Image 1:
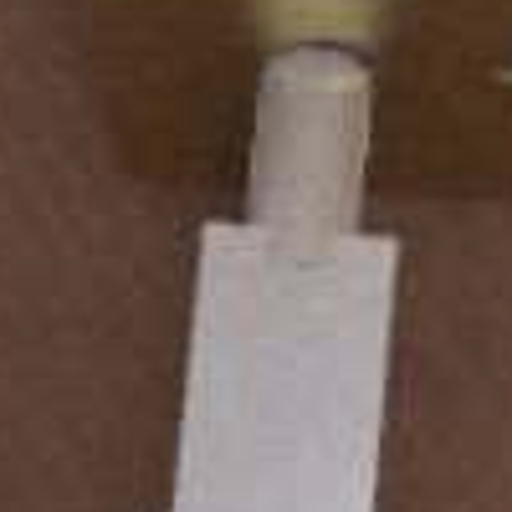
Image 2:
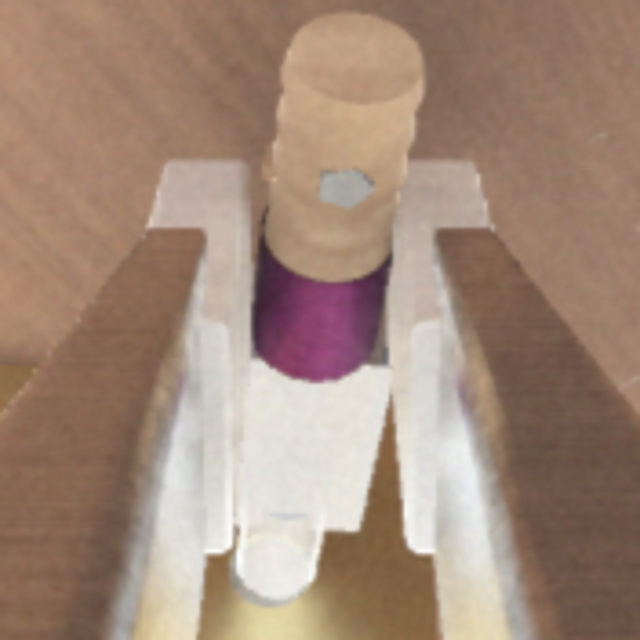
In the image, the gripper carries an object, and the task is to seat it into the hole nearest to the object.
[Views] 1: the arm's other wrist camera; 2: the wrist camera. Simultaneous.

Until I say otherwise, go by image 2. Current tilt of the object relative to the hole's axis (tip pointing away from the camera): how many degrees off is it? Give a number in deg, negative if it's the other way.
-1.0

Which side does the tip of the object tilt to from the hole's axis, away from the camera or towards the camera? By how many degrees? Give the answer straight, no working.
towards, 1.0 degrees

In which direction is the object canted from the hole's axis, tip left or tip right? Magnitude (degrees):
left, 2.2 degrees
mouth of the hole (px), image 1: [325, 66]
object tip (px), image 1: [317, 70]
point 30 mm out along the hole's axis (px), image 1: [306, 400]
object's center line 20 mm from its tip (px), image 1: [295, 290]
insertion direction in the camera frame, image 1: [0.06, -0.98, 0.18]
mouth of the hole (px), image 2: [269, 569]
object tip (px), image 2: [275, 567]
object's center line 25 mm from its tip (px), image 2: [293, 452]
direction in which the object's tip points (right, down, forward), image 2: [-0.10, 0.69, 0.72]
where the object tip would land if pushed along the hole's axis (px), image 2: [275, 568]
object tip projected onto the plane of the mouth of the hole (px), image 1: [317, 66]

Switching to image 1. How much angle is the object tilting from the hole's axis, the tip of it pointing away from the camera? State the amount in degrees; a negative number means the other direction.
-0.9
